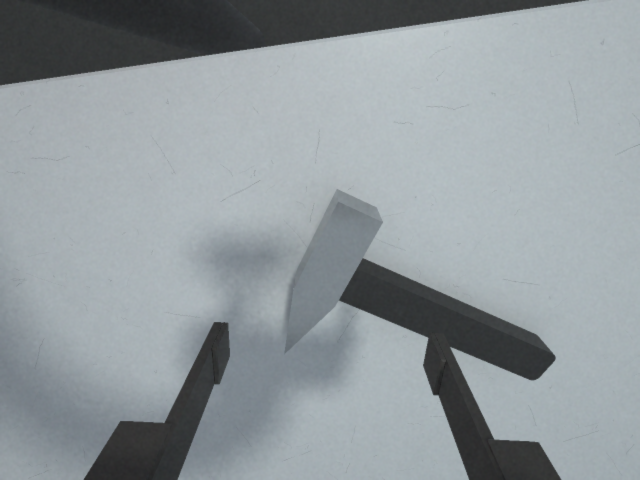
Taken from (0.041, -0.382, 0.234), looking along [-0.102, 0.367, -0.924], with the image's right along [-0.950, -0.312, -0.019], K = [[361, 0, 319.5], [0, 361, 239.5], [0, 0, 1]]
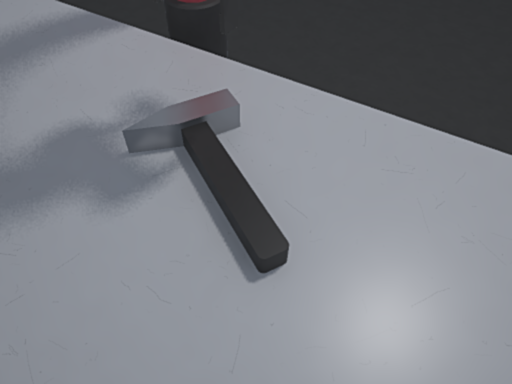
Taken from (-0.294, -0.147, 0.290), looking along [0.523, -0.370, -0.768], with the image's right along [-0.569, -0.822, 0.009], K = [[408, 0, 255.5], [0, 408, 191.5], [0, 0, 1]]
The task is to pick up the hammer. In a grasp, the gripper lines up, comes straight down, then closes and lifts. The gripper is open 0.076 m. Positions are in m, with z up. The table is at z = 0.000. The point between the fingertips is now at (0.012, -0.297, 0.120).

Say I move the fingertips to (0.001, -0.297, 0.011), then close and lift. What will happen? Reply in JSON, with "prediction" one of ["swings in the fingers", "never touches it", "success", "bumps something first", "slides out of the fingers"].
{"prediction": "swings in the fingers"}
